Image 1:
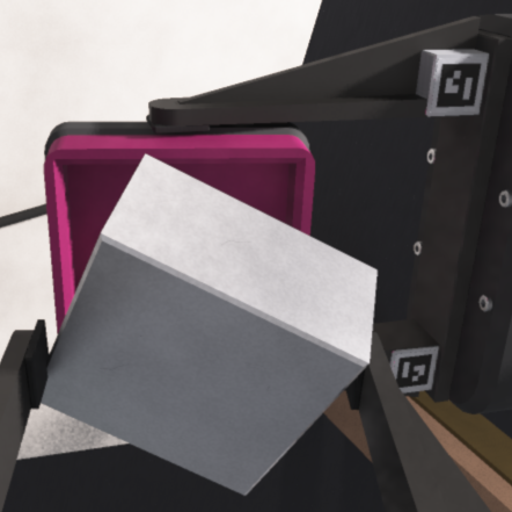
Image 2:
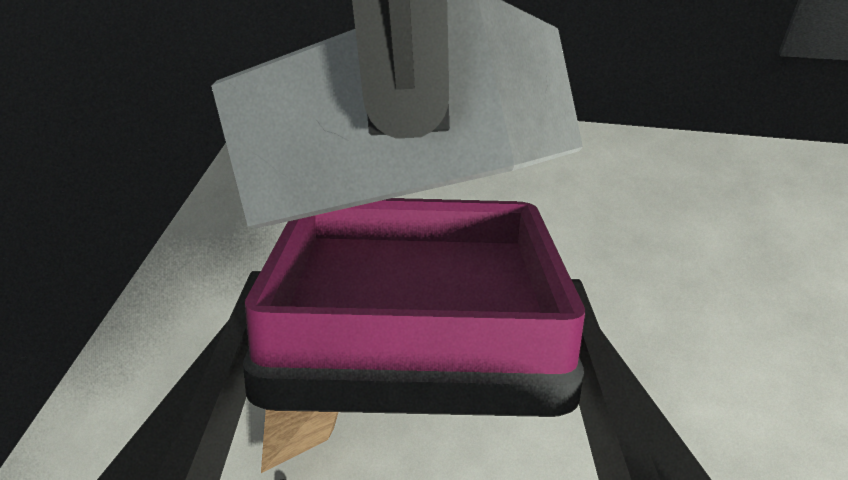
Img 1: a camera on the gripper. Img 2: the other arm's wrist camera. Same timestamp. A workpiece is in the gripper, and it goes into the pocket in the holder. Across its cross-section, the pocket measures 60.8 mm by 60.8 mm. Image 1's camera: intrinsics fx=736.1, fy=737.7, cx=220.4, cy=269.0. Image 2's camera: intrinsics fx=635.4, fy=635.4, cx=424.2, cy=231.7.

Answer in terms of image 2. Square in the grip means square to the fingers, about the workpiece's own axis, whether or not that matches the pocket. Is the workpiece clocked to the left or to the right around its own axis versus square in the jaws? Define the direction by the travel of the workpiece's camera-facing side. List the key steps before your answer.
Across its leading end, its midline runs from (329, 209) to (552, 159)
Square in the fingers, that would run from (311, 214) to (554, 157)
So it's rolled about 22° to the left
=> left
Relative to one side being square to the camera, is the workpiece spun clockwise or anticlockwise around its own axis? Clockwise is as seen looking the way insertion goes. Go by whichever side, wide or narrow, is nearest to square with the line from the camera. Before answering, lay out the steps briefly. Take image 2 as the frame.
Across its leading end, its midline runs from (329, 209) to (552, 159)
Square to the camera, that would run from (310, 214) to (553, 157)
So it's rolled about 25° clockwise
=> clockwise
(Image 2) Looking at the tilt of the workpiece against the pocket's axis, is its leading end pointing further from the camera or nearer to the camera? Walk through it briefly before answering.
If it were straight, the workpiece would be seen about 72° from end-on
It's seen about 89° from end-on
Its rear end leans 89 - 72 = 17° further from the camera, so its leading end points nearer to the camera
=> nearer
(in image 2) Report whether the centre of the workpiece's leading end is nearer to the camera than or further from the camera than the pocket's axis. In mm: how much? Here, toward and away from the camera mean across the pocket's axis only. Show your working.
Image 2: leading end at (431, 186), pocket at (417, 245)
Image 1: leading end at (213, 292), pocket at (181, 272)
Let g be the gap along the axis, d the offset away from image 2's camera, and s the offset to the right in image 2
s ≈ 3.0 mm
In image 2 it looks 13.6 mm out along the axis: 0.92 g + 0.4 d = 13.6
In image 1 it looks 7.4 mm across the axis (right is positive): -0.99 d + 0.11 s = 7.4
Solving: g = 17.9 mm, d = -7.1 mm
=> nearer, 7.1 mm
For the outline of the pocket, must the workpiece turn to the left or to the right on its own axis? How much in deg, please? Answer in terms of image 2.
right, 24°
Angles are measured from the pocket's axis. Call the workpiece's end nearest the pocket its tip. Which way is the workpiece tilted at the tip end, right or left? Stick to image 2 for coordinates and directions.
Right
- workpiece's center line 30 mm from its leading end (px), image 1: (183, 380)
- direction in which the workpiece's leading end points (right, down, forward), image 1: [0.21, -0.63, 0.75]
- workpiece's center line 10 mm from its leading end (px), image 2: (421, 143)
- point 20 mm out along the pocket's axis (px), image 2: (419, 168)
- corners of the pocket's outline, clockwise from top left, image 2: (314, 201), (521, 206), (562, 308), (267, 301)
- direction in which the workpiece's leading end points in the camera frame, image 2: [0.23, 0.97, 0.08]
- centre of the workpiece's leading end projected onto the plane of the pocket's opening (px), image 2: (428, 257)
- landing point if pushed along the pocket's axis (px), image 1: (207, 262)
